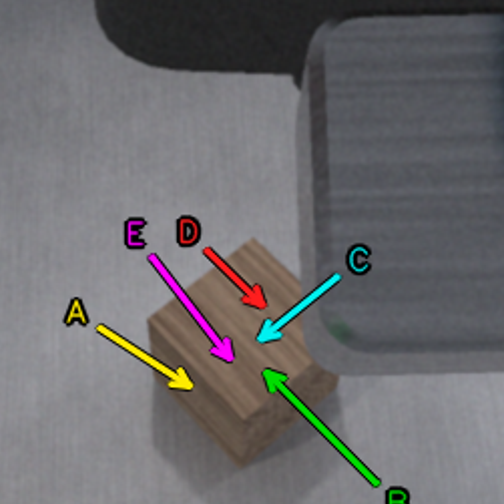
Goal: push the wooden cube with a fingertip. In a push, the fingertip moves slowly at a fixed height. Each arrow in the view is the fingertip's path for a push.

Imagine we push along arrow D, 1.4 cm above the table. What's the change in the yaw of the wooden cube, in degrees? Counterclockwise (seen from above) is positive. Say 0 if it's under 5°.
-25
